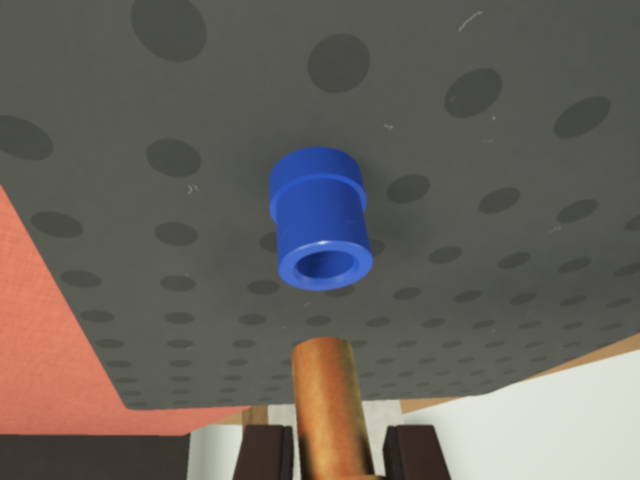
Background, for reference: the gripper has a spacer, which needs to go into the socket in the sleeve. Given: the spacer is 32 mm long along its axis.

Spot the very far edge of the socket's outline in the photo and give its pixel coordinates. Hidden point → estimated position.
(327, 282)
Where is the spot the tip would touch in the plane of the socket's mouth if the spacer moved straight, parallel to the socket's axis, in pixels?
(312, 265)
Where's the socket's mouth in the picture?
(325, 268)
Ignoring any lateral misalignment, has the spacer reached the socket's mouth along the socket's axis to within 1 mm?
No
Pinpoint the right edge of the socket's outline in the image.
(354, 265)
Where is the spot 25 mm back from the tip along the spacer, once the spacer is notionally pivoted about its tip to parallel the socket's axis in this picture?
(332, 461)
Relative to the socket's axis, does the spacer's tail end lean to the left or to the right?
Right
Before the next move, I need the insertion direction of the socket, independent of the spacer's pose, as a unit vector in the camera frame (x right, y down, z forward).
[-0.10, -0.82, 0.56]
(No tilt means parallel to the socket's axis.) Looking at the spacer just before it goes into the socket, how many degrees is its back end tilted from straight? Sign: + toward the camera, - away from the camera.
+7°
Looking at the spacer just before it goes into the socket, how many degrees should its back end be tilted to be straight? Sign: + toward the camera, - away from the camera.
-7°
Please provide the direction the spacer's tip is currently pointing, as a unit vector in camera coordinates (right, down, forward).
[-0.12, -0.74, 0.66]
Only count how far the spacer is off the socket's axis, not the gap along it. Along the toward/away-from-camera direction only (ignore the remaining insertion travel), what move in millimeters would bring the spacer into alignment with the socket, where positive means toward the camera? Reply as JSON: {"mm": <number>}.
{"mm": -3}
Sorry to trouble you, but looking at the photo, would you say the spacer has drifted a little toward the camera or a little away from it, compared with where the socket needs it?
toward
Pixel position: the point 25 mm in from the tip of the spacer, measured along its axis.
(335, 458)
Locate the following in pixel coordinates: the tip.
(321, 351)
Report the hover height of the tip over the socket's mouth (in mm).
26 mm
